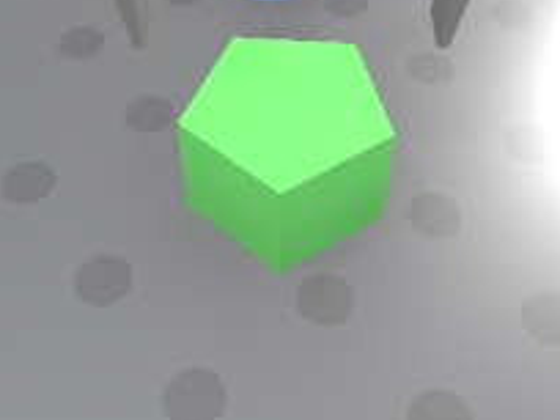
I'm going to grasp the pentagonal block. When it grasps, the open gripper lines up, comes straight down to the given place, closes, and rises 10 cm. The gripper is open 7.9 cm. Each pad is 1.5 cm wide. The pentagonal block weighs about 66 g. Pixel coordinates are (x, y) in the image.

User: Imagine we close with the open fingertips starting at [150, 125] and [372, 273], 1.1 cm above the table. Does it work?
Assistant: Yes
